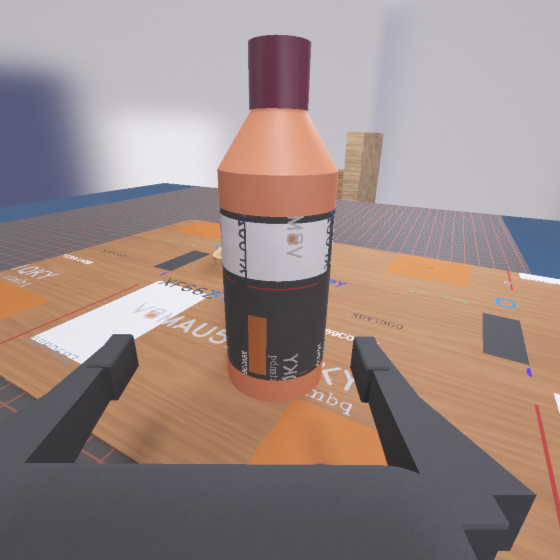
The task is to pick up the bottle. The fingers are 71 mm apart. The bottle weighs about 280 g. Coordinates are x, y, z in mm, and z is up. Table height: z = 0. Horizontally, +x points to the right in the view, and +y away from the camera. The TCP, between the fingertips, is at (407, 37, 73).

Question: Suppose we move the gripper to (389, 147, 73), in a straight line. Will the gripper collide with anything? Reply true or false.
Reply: true

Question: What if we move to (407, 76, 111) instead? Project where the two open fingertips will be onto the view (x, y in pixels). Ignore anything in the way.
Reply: (161, 210) and (341, 213)

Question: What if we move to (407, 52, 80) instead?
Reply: (149, 309) and (345, 312)

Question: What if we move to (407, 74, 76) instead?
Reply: (169, 292) and (335, 294)

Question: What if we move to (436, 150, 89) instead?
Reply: (252, 222) and (366, 223)

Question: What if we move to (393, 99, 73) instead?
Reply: (157, 276) and (299, 278)

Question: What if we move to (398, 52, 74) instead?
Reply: (126, 322) and (319, 324)

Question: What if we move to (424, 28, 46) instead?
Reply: (190, 433) and (399, 434)

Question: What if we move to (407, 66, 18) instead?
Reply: (178, 411) and (328, 413)
